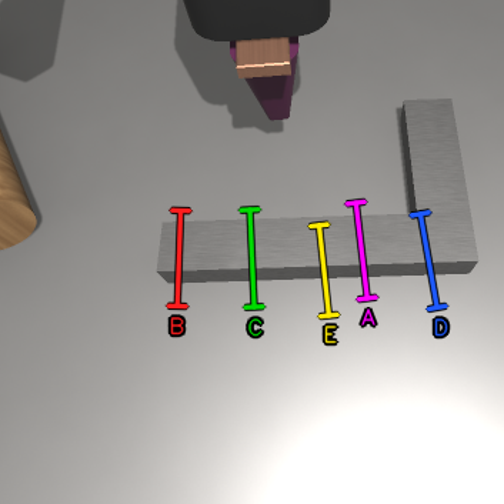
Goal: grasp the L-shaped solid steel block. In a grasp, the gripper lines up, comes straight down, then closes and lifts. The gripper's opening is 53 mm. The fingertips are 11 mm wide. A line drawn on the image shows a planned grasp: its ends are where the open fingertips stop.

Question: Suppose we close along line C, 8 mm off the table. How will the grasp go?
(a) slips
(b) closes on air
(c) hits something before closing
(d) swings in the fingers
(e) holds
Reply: d
